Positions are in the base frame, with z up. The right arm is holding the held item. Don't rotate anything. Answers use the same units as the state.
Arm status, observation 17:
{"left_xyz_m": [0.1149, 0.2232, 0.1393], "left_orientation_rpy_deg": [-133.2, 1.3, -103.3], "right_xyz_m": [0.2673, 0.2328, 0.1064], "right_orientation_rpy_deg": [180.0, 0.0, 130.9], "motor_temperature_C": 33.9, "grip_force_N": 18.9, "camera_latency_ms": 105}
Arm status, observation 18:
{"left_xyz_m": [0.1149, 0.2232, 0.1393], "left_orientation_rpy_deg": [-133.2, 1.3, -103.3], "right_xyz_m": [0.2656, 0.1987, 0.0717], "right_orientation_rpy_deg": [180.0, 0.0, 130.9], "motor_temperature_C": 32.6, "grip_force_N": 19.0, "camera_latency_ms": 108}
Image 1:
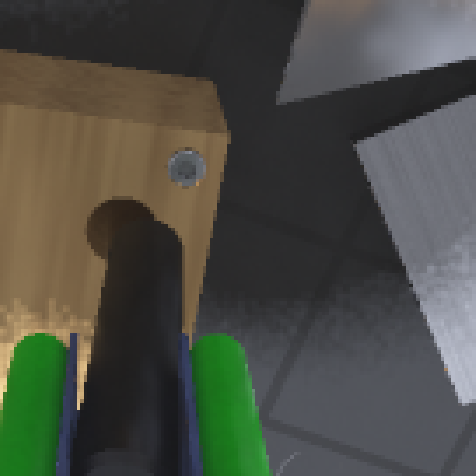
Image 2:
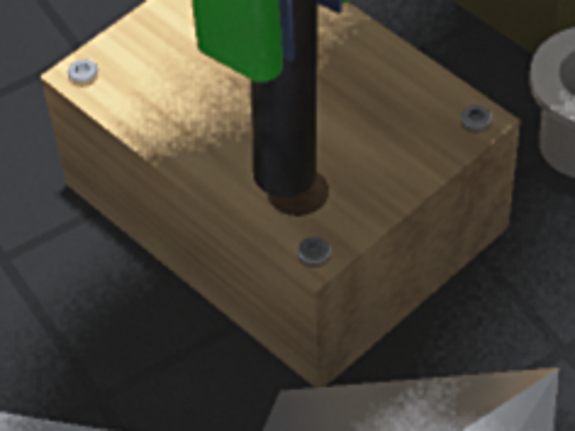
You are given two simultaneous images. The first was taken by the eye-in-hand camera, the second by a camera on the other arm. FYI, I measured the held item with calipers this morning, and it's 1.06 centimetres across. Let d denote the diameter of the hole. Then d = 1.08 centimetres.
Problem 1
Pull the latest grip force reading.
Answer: 19.0 N

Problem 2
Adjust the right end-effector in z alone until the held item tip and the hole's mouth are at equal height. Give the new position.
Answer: [0.2656, 0.1987, 0.0643]
